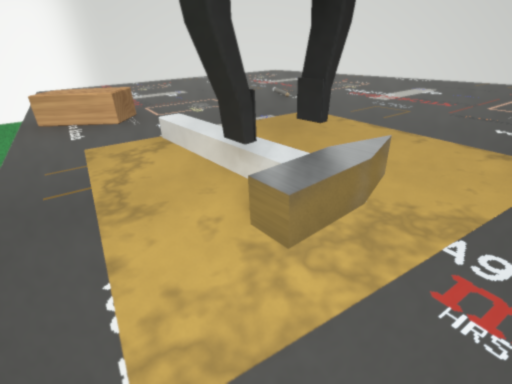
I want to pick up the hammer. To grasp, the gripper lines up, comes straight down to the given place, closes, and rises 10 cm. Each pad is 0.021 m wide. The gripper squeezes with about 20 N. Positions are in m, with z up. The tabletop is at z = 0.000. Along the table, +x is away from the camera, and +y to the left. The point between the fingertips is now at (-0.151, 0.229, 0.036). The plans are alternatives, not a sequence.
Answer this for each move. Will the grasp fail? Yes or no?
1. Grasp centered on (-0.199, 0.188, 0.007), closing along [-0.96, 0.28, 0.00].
Yes
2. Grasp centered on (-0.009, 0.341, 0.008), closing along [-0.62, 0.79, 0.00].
Yes
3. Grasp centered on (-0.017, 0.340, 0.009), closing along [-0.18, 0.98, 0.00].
Yes
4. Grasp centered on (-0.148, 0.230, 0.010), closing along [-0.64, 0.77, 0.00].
No
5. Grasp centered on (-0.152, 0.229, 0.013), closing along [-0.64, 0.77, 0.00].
No
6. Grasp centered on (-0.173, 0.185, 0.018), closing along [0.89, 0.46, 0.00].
No
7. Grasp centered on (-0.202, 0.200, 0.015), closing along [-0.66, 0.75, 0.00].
Yes
